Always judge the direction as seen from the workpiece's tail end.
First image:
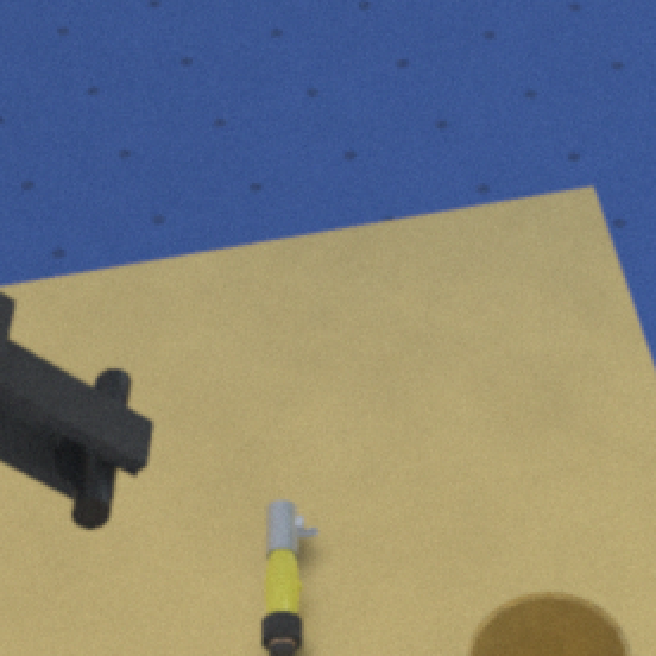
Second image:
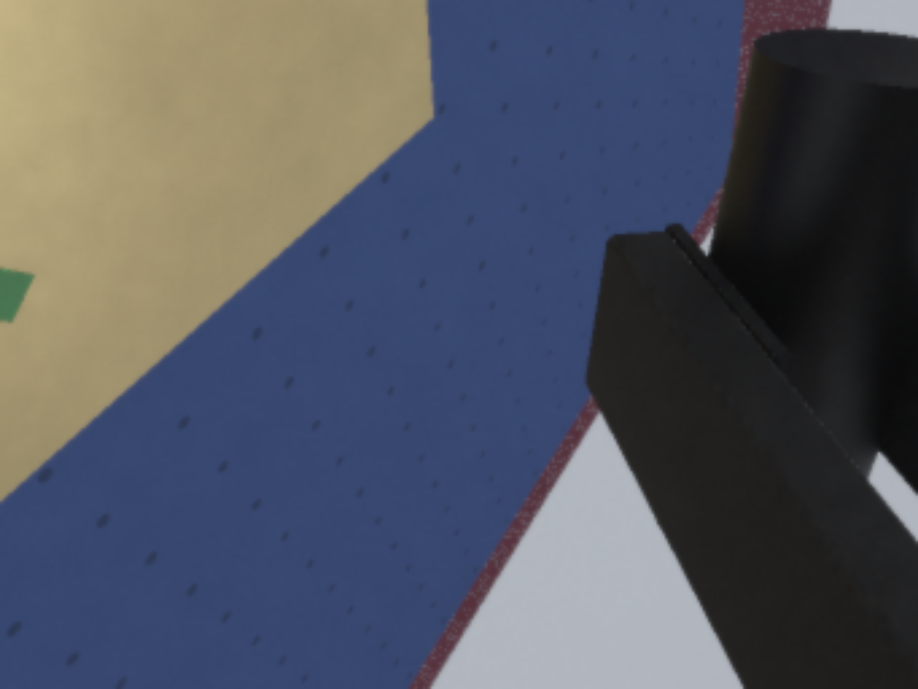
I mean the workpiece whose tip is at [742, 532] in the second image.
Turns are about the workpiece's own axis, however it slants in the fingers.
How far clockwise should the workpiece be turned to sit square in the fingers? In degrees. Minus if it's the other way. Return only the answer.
-24
